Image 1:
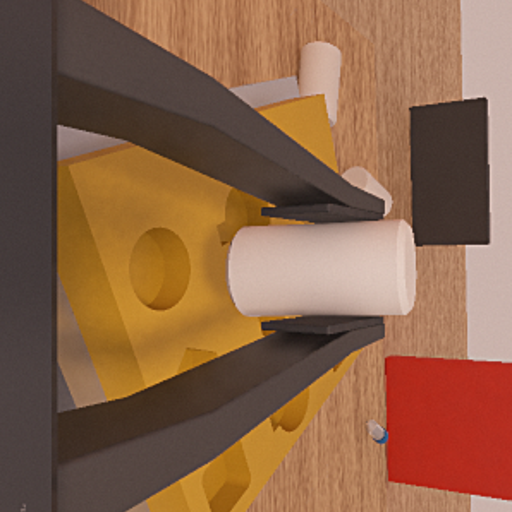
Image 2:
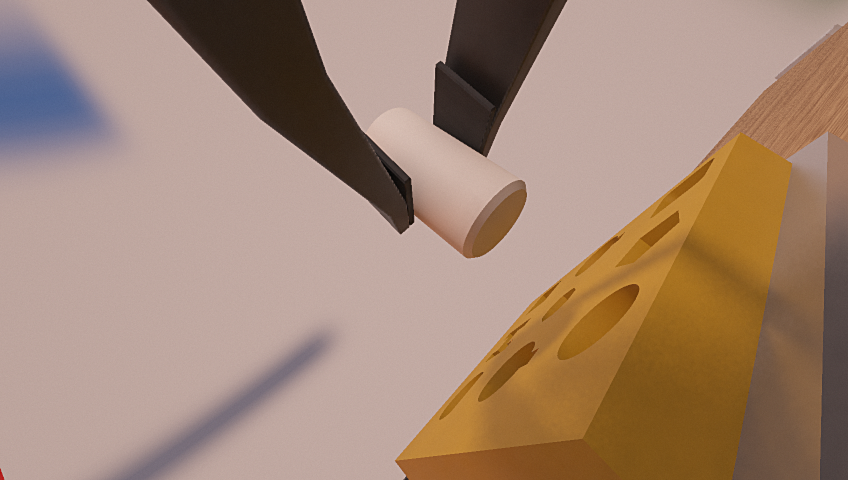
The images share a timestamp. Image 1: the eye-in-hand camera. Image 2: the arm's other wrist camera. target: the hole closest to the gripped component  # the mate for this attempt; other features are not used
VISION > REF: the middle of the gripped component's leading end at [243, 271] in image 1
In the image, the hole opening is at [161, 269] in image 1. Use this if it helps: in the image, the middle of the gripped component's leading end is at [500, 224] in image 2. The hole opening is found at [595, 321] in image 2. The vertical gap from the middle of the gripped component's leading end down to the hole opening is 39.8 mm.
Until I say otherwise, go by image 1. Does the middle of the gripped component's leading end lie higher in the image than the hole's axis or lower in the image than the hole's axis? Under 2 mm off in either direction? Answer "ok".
ok
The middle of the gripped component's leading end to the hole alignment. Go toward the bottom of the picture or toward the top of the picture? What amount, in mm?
1.2 mm up
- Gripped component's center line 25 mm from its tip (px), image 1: [314, 269]
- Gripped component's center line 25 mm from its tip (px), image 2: [444, 184]
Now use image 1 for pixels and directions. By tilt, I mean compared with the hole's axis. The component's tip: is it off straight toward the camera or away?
Toward, by 11°.
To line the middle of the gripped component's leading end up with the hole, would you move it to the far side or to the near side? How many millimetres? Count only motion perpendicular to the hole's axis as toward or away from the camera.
4.2 mm to the far side
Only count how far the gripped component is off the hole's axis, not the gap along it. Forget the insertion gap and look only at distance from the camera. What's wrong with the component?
Too close to the camera.
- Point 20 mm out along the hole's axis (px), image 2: [542, 274]
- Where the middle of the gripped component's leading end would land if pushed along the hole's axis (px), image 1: [153, 272]
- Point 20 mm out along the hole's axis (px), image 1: [204, 268]
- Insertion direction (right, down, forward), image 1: [-0.91, 0.01, 0.41]
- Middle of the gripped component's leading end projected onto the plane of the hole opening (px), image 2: [604, 317]
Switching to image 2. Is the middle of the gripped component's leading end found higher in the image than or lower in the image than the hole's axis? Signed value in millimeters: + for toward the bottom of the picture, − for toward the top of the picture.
-2.7
